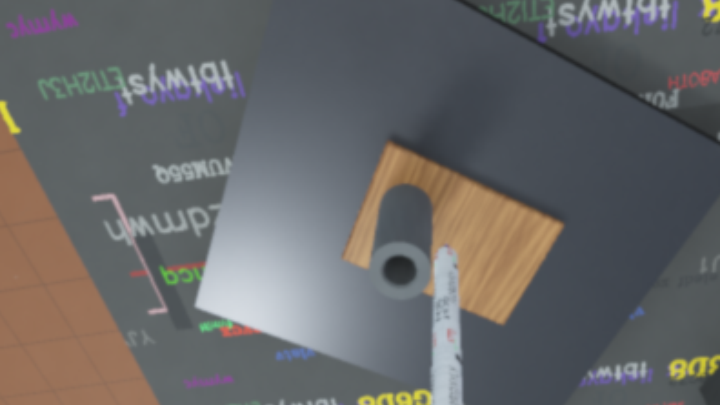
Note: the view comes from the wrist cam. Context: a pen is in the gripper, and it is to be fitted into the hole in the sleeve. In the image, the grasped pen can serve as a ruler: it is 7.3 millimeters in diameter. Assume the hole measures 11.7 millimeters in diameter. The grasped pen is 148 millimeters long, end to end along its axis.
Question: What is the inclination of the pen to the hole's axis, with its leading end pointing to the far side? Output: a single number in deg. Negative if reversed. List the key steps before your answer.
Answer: If it were straight, the pen would be seen about 26° from end-on
It's seen about 23° from end-on
Its tail end leans 26 - 23 = 3° to the near side, so its leading end points to the far side
So: 3

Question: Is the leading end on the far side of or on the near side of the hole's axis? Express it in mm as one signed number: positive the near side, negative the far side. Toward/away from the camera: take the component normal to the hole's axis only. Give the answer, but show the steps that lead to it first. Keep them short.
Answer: Leading end at (446, 245), hole at (400, 271)
Gap along the axis ≈ 0.2 mm
Pushed straight in, it lands at (446, 244)
Its miss has a component of 29.4 px to the near side
Scale that way ≈ 2.68 px/mm
Offset = 29.4 / 2.68 = 11.0 mm
So: 11.0
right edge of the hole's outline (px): (416, 272)
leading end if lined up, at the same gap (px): (400, 271)
